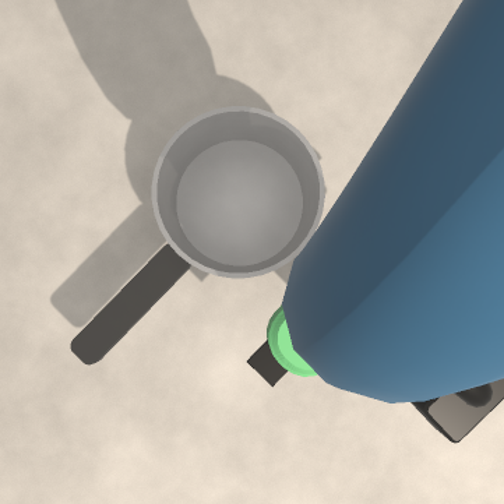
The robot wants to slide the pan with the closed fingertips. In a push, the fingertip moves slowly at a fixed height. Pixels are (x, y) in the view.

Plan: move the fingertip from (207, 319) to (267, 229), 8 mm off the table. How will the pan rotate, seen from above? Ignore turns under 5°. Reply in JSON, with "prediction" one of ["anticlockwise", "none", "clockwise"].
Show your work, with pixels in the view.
In the view, it goes mostly up.
The center of mass is at (232, 205).
The push's line passes right of the center of mass.
Pushing up, right of the center of mass, turns it counterclockwise.
Answer: {"prediction": "anticlockwise"}
